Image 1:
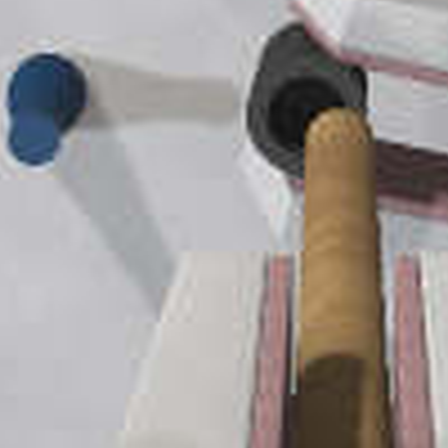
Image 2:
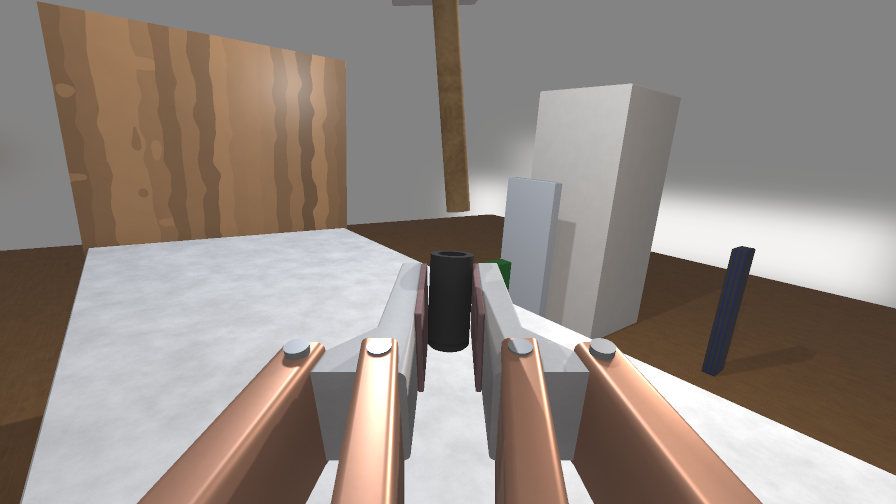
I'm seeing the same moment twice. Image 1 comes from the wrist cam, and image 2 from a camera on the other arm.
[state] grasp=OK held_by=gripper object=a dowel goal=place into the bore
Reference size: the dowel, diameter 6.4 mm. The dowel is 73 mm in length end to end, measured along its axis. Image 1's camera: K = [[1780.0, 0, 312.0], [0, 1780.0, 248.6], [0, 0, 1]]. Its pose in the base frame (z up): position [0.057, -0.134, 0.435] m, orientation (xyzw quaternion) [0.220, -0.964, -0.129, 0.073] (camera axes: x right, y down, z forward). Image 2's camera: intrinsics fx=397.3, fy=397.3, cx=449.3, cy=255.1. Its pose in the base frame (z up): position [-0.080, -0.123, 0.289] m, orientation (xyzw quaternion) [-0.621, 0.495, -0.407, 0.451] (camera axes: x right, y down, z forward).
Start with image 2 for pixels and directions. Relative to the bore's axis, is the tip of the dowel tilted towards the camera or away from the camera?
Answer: away

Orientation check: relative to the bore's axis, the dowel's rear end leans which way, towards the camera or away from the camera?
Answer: towards
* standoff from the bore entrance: 12 mm

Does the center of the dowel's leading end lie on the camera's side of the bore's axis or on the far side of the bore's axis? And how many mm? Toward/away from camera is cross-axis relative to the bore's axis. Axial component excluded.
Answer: camera's side, 3 mm

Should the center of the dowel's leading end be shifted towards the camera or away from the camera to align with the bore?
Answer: away

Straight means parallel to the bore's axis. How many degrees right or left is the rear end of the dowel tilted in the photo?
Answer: 7° left.

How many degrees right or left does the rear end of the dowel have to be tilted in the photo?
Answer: 7° right.
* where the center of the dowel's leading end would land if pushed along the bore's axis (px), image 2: [456, 255]
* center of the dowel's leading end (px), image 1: [340, 141]
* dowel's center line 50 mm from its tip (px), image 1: [342, 381]
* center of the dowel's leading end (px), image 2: [458, 211]
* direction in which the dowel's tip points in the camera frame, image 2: [0.07, 0.98, 0.20]
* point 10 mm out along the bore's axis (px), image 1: [304, 136]
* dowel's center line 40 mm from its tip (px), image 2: [448, 50]
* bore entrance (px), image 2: [452, 253]
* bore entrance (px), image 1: [307, 116]
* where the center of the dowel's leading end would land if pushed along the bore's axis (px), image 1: [340, 115]
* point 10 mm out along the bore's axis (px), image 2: [454, 218]

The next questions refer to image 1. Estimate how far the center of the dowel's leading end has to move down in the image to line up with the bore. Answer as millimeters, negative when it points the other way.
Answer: 0

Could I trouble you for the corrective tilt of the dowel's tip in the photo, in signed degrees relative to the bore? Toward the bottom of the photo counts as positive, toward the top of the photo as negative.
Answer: +7°
